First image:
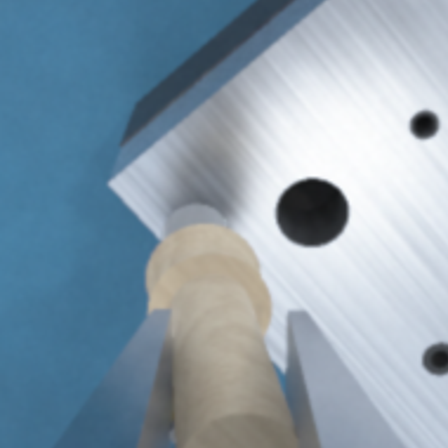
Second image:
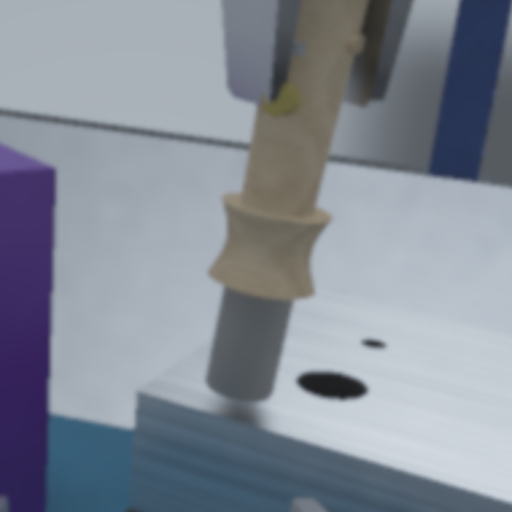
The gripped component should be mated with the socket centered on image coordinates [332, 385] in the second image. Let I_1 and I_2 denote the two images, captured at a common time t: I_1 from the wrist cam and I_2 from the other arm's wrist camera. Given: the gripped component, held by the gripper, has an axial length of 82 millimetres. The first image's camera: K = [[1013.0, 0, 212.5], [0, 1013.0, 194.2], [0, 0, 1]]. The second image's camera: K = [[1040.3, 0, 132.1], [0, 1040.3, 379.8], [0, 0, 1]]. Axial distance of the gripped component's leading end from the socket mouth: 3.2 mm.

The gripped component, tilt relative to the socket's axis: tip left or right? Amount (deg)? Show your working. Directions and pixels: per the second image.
Tip at [238, 388]
50 mm back along its center line: [293, 129]
If it were straight, that would be at [268, 128]
The difference has a component of 24.7 px right
At about 5.74 px/mm, that's 24.7 / 5.74 = 4.3 mm
Its back end leans asin(4.3 / 50) = 5° that way, so its tip points left
Answer: left, 5°
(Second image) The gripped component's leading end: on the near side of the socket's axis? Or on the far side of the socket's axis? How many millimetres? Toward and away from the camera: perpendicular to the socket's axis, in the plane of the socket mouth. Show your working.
The second image: tip at [238, 388], socket at [332, 385]
The first image: tip at [195, 235], socket at [312, 212]
Let g be the gap along the axis, d the offset away from the second image's camera, and s the offset to the right in the second image
s ≈ -18.2 mm
In the second image it looks -3.4 mm out along the axis: 0.92 g + 0.4 d + 0.02 s = -3.4
In the first image it looks -0.9 mm out along the axis: 0.34 g - 0.67 d + 0.66 s = -0.9
Solving: g = 3.2 mm, d = -15.0 mm
Answer: near side, 15.0 mm
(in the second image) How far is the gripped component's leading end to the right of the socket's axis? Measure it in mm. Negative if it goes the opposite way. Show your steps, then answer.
Tip at [238, 388], socket at [332, 385]
Gap along the axis ≈ 3.2 mm
Pushed straight in, it lands at [236, 403]
Its miss has a component of 91.8 px left
Scale that way ≈ 5.04 px/mm
Offset = 91.8 / 5.04 = 18.2 mm
Answer: -18.2
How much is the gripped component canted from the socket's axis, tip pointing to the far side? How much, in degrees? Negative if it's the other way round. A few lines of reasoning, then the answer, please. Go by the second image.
If it were straight, the gripped component would be seen about 66° from end-on
It's seen about 69° from end-on
Its back end leans 69 - 66 = 3° to the far side, so its tip points to the near side
Answer: -3
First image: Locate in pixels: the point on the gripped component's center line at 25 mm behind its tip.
[205, 285]
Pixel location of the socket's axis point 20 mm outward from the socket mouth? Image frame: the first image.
[320, 249]
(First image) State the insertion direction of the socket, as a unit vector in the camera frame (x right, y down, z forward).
[0.02, -0.31, 0.95]
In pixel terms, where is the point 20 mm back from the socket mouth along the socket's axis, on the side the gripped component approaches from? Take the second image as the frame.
[346, 293]
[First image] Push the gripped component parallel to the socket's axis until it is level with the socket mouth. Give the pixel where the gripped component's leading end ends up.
[195, 229]
